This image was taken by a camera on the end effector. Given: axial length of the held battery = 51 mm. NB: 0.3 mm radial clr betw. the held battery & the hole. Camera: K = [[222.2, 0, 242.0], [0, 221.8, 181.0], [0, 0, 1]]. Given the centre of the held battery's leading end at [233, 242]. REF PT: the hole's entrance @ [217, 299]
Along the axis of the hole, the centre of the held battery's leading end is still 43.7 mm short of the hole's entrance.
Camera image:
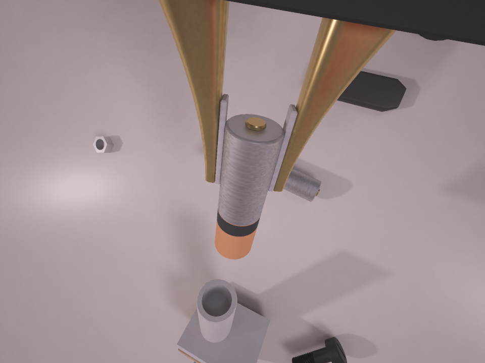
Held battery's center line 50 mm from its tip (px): [255, 126]
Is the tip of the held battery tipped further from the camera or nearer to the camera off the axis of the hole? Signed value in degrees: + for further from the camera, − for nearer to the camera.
-3
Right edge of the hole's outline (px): [231, 300]
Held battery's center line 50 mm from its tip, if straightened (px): [247, 131]
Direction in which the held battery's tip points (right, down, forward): [-0.13, 0.74, 0.66]
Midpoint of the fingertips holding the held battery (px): [244, 183]
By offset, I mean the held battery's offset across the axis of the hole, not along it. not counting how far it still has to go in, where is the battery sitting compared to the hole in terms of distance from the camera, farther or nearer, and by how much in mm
farther, 7.3 mm
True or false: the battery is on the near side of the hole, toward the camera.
False
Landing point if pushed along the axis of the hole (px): [227, 285]
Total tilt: 4 degrees
